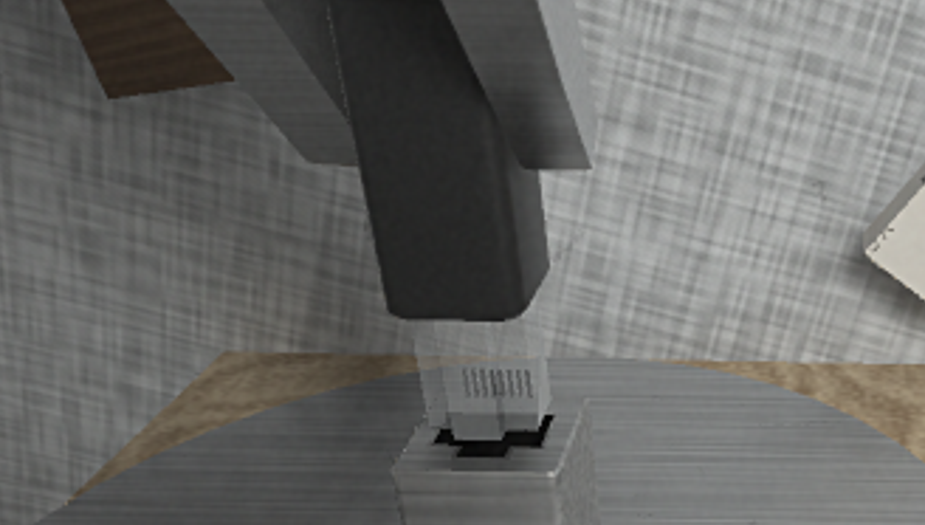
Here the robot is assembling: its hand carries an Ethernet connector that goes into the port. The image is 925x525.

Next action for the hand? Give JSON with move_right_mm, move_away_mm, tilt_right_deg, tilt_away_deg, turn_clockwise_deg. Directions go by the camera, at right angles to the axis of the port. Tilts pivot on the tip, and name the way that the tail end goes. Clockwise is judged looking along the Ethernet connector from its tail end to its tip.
{"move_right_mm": 0.0, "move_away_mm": 0.1, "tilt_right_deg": 0, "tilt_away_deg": 0, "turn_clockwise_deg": 0}

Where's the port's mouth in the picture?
(494, 429)

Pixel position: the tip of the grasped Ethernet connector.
(492, 415)

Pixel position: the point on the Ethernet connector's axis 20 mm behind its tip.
(465, 247)

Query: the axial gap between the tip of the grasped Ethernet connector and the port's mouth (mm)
2

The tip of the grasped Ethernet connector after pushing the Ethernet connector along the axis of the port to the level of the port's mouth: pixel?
(494, 430)
